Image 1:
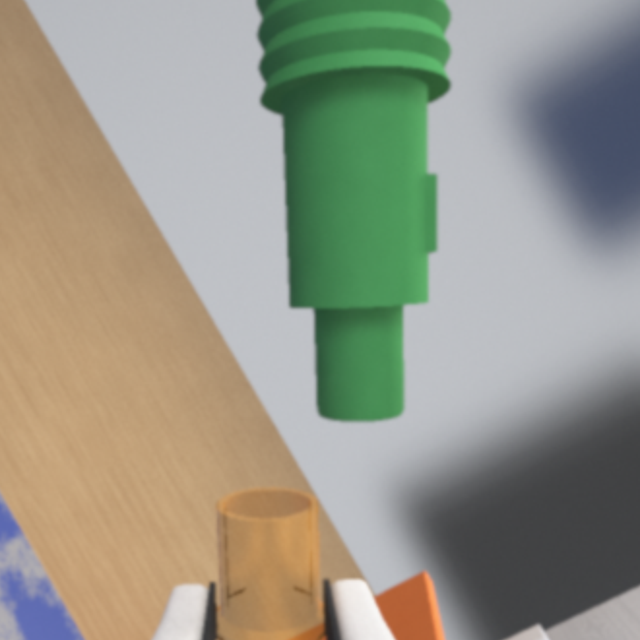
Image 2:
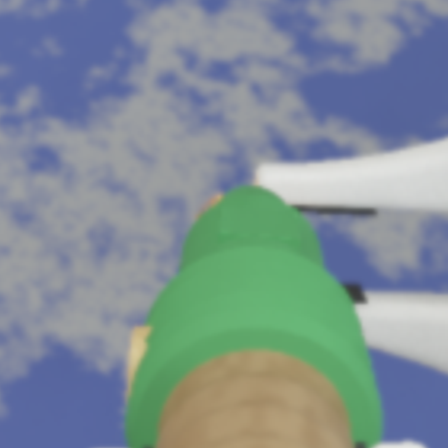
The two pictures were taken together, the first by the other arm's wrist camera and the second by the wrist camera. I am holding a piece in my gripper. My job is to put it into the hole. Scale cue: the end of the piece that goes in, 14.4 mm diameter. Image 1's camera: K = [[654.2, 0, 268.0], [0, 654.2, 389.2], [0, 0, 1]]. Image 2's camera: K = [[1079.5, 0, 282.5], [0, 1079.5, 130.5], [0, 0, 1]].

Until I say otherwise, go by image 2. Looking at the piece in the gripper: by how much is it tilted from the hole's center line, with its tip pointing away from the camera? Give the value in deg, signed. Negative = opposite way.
-1

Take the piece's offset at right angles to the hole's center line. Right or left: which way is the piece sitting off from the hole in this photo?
right

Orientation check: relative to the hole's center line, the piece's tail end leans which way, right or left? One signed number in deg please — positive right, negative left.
0

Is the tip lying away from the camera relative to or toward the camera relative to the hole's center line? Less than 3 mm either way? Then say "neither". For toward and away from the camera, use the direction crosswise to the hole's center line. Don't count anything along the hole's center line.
Toward

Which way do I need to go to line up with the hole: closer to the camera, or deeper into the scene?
Deeper into the scene.
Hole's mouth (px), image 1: [267, 502]
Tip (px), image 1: [360, 413]
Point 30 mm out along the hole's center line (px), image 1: [262, 327]
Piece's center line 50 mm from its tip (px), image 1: [353, 94]
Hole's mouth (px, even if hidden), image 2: [238, 275]
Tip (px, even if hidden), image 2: [251, 223]
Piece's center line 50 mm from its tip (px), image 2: [253, 352]
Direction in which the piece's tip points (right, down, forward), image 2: [-0.03, -0.25, 0.97]
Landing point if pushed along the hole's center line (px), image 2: [250, 197]
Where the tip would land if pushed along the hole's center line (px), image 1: [360, 502]

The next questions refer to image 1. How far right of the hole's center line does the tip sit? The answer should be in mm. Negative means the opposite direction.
15.9

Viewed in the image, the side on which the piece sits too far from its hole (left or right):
Right
